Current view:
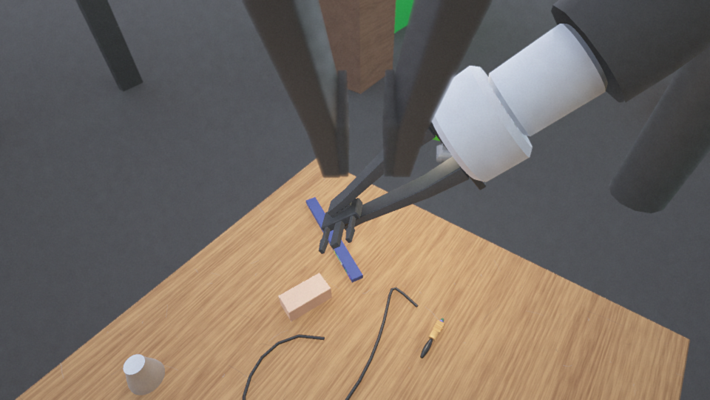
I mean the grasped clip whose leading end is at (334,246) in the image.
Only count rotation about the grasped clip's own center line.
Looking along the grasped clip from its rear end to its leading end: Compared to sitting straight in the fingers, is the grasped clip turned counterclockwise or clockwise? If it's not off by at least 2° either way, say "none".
counterclockwise
